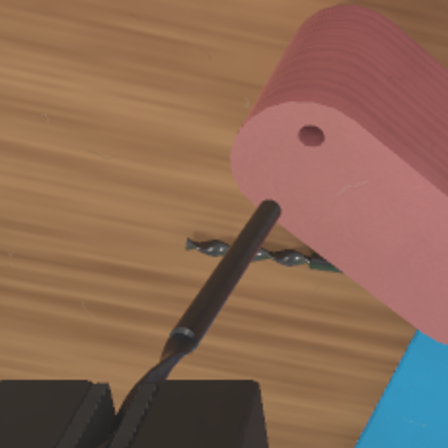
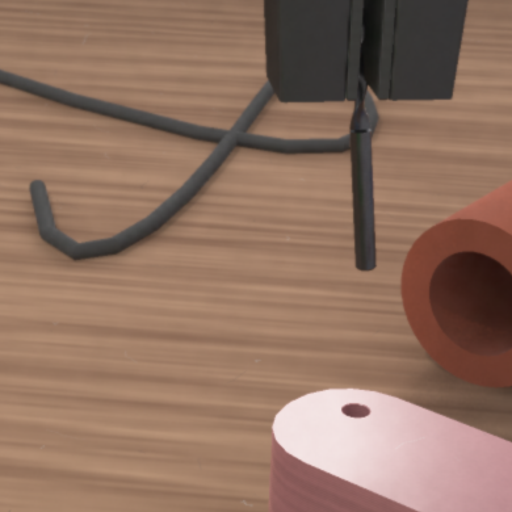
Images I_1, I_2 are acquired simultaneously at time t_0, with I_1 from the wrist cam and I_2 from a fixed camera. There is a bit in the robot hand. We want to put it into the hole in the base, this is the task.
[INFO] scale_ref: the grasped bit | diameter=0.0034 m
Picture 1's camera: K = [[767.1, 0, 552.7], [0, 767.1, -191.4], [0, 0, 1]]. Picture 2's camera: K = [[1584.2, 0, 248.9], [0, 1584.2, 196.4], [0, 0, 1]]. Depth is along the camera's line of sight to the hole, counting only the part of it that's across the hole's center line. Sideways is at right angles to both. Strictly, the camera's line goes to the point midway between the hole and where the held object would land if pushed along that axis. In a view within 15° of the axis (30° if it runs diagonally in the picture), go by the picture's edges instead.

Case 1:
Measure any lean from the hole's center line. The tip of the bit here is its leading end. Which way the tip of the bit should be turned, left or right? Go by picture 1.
It should be turned to the left.
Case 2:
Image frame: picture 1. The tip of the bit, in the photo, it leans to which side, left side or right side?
right
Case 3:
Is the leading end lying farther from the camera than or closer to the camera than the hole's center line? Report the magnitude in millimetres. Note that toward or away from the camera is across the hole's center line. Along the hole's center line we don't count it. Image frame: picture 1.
Closer, 6.4 mm
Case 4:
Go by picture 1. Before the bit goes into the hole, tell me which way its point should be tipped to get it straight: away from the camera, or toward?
Toward
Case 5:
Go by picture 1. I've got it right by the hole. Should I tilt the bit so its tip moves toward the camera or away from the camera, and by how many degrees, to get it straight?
Tip toward the camera, 6.0°
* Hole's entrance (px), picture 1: (311, 136)
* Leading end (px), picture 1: (270, 208)
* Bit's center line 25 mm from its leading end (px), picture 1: (169, 360)
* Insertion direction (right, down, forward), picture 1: [0.00, -0.28, 0.96]
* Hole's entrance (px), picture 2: (355, 410)
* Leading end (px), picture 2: (365, 268)
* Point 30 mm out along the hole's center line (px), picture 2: (368, 239)
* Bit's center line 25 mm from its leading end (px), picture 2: (359, 114)
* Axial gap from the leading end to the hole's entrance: 22.1 mm
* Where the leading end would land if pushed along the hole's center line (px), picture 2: (357, 390)
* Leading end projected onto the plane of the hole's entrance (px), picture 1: (317, 105)
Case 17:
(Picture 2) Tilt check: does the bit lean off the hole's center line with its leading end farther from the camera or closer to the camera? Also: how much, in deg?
Closer, 7.2°
